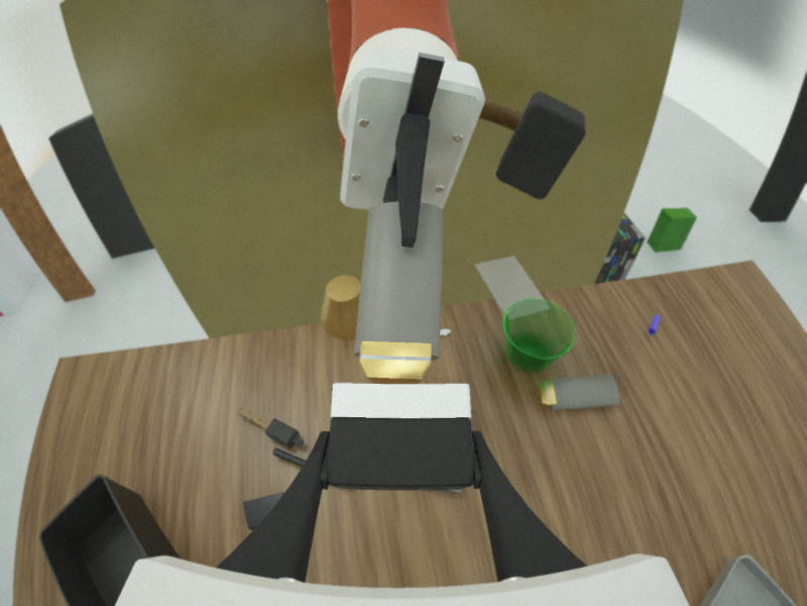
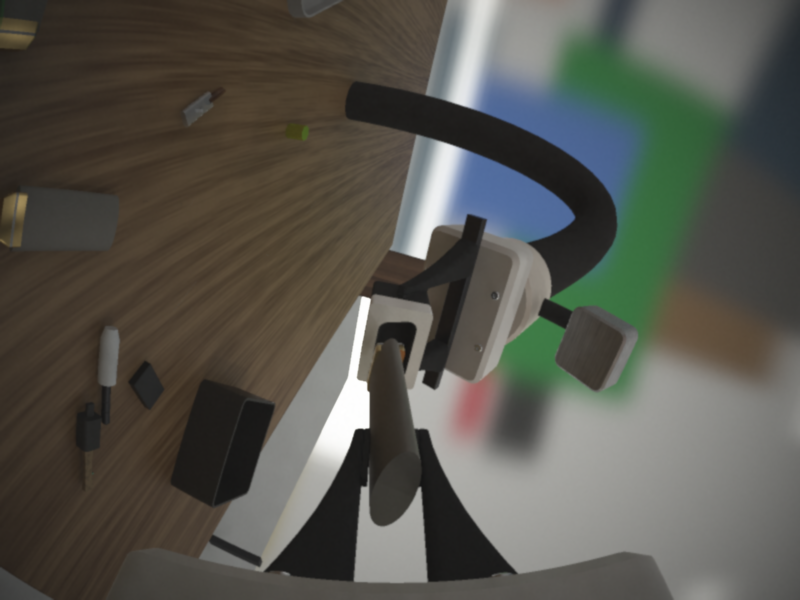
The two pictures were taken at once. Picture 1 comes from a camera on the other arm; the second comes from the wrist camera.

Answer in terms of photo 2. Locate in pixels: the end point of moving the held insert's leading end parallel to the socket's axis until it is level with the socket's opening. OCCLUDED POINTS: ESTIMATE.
(383, 352)
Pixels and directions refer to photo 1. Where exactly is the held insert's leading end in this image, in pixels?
(394, 381)
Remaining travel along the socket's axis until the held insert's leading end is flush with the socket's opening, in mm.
6.4 mm
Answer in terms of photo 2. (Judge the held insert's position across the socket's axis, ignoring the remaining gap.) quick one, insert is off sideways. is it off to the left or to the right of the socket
to the left
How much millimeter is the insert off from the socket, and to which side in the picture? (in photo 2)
3.9 mm to the left
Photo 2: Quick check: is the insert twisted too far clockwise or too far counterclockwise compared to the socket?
clockwise
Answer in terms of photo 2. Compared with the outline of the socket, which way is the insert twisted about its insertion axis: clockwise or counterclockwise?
It's twisted clockwise.
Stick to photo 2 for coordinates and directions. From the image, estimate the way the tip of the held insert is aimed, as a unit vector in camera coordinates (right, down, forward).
[-0.08, -0.34, 0.94]
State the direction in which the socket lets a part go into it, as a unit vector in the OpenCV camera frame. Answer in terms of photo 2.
[-0.01, -0.37, 0.93]
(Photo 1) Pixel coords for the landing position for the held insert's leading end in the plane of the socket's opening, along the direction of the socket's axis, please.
(394, 400)
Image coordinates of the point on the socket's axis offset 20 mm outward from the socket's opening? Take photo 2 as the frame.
(392, 374)
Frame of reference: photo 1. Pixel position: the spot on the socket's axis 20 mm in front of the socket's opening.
(401, 339)
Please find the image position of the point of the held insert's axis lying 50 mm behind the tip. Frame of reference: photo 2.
(389, 437)
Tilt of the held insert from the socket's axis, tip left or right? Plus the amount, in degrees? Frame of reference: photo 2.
Left, 3°
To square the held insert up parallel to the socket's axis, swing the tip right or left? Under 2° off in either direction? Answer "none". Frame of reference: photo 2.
Right
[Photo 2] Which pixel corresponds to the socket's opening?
(393, 349)
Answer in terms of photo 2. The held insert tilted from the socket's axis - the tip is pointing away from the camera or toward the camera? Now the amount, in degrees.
Away, 2°
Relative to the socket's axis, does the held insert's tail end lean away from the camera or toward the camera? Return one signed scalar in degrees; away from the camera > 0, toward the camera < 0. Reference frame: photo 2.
-2
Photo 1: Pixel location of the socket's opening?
(401, 397)
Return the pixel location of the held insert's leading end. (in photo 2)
(383, 359)
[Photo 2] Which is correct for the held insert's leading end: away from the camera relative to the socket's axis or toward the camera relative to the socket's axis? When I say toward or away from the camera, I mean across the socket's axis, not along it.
Away
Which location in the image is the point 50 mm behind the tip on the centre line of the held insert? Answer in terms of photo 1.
(402, 254)
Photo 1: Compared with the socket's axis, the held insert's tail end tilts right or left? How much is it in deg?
Right, 3°
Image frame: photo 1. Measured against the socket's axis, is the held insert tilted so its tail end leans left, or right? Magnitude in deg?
Right, 3°
